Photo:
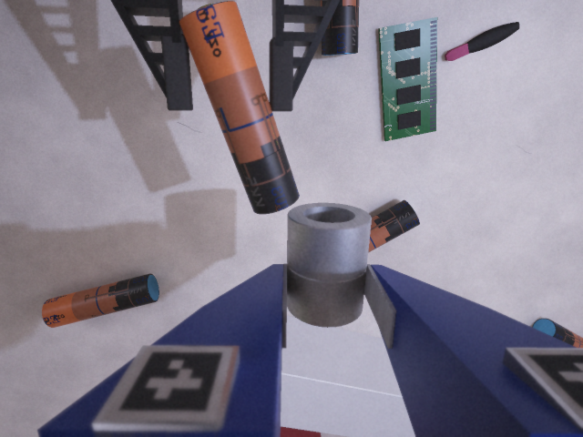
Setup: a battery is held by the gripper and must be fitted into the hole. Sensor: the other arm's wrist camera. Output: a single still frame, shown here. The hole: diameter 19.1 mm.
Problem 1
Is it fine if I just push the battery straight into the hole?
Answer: No. Swing the battery's rear end 18.2° right and 6.5° to the far side, pivoting on its leading end. Shift the battery 19.6 mm right and 2.5 mm to the near side. Then guide it straight in.
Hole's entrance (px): (329, 214)
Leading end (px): (276, 203)
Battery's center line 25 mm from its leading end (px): (253, 139)
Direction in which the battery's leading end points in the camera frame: [0.31, 0.87, 0.39]
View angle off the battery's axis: 69.7°
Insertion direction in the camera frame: [-0.01, 0.95, 0.32]
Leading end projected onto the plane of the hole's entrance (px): (276, 210)
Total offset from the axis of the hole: 19.8 mm
